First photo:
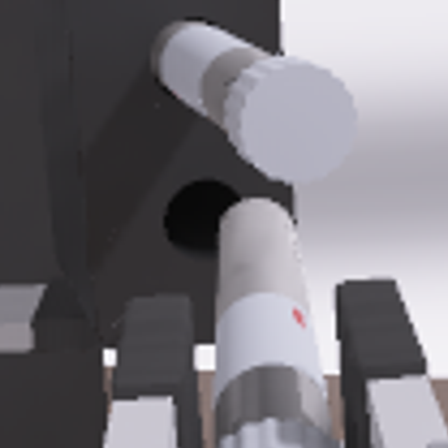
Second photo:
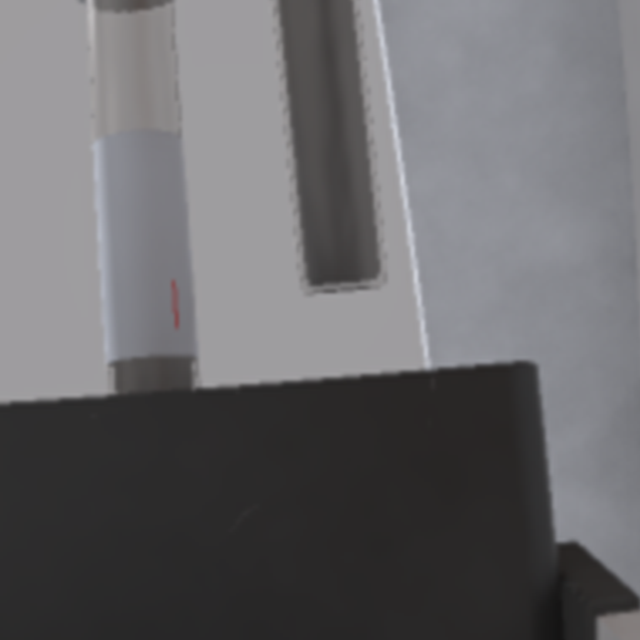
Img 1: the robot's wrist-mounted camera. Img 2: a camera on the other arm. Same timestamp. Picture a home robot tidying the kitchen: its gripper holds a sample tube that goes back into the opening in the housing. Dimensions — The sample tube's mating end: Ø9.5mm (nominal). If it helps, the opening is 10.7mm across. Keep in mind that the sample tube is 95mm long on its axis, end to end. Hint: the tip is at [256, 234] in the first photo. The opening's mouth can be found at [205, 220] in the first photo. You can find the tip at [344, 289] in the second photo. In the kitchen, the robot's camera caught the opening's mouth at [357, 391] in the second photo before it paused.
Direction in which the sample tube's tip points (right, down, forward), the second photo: [0.10, 1.00, -0.01]
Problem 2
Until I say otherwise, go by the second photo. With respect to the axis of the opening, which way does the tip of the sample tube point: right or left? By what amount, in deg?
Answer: 0°
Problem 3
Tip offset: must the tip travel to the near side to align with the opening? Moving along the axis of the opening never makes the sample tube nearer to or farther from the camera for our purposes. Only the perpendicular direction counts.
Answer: Yes
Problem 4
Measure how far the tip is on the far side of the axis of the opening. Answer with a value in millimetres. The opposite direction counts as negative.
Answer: +4.0
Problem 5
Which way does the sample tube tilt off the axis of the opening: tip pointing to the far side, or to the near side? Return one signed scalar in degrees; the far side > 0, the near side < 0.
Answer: +12
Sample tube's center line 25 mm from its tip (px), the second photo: [321, 57]
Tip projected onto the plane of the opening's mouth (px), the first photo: [236, 216]
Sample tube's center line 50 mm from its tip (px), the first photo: [266, 350]
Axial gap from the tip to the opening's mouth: 11.4 mm
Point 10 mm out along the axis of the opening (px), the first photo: [222, 237]
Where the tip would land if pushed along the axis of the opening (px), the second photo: [354, 395]
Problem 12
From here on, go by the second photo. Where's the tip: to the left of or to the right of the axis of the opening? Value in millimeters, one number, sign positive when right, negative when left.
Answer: -0.4
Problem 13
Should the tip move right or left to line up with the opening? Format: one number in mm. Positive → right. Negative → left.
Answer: +0.4
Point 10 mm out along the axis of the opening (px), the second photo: [348, 296]
